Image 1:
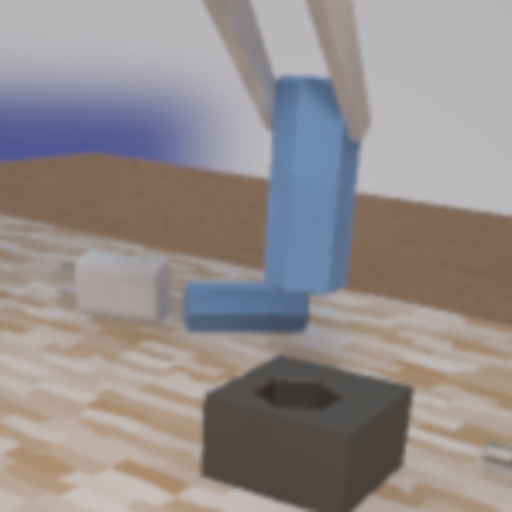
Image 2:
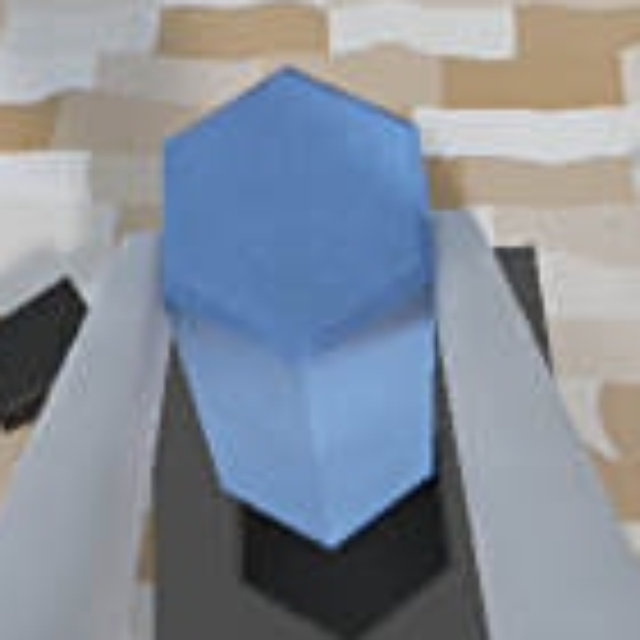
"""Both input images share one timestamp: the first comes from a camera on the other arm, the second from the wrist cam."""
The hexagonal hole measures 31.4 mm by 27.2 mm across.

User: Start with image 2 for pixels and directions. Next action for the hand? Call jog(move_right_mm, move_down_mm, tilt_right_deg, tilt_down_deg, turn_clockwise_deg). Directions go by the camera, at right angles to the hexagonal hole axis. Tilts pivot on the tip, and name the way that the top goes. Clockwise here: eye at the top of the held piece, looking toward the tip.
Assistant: jog(0.9, 0.0, 0, 0, 0)
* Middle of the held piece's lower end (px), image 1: x=304, y=286
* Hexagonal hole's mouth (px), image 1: x=298, y=392
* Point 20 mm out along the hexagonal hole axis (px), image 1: x=302, y=338
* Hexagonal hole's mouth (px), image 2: x=341, y=503
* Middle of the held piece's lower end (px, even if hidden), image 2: x=323, y=418
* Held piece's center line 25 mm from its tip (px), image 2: x=313, y=348
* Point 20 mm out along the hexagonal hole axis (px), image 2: x=336, y=461
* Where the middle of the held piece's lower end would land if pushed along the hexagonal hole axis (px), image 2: x=334, y=503
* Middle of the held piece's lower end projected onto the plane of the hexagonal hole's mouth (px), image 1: x=296, y=392
